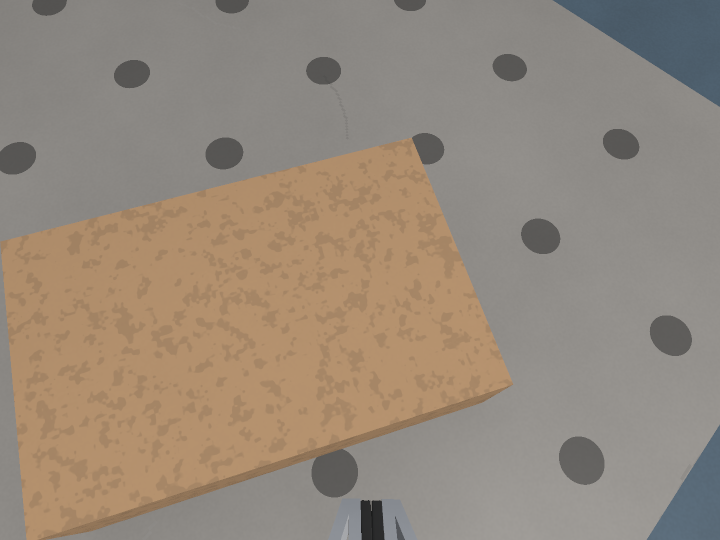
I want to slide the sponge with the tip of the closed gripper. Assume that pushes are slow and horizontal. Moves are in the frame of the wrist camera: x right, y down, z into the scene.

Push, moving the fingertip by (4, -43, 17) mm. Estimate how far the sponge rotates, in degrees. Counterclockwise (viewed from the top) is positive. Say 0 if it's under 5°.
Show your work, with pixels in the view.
The push goes from (370, 507) to (387, 285).
In the view, it goes mostly up.
The center of mass is at (256, 327). Projected to the push's height, it's at (252, 319).
The push's line passes right of the center of mass.
Pushing up, right of the center of mass, turns it counterclockwise.
Answer: 30

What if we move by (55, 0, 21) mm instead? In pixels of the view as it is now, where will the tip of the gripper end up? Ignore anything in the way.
(603, 468)
